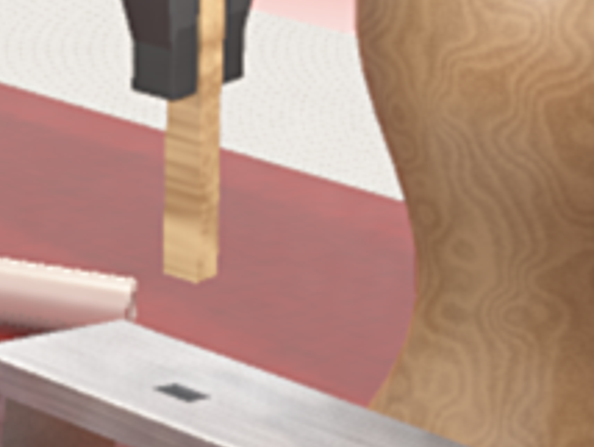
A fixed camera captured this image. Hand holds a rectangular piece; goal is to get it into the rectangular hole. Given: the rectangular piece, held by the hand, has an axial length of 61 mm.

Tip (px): (189,274)
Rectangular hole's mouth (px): (181,392)
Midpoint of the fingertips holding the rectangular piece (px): (187,84)
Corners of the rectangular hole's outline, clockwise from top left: (150,388), (175,382), (213,397), (188,402)
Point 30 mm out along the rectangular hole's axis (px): (202,222)
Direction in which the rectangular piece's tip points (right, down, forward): [-0.01, 0.90, 0.44]
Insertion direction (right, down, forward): [-0.11, 0.93, 0.35]
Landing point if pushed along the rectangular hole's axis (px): (179,361)
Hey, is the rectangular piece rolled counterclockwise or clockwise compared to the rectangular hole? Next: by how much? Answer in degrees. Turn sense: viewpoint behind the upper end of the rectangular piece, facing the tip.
Hard to tell from this view: probably between 21° clockwise and 9° counterclockwise. A closer look or another angle would help.
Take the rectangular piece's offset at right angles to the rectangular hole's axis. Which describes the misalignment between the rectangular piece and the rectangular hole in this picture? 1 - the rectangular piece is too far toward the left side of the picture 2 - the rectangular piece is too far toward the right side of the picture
1
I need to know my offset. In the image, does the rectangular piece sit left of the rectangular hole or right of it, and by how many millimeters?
Left of it, 1 mm
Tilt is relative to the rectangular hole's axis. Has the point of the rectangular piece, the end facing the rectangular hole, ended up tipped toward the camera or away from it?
Away from it
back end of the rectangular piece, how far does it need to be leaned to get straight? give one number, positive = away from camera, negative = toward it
+6°
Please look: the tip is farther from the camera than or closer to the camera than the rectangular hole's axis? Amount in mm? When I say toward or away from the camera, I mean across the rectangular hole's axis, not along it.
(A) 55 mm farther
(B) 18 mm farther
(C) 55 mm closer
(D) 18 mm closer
B
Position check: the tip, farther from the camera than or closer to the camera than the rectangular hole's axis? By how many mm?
18 mm farther
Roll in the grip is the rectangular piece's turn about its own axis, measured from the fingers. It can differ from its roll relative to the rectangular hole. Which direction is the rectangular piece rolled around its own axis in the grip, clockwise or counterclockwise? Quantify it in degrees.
Hard to tell from this view: probably between 6° clockwise and 24° counterclockwise. I'd look again from closer, or from another side.
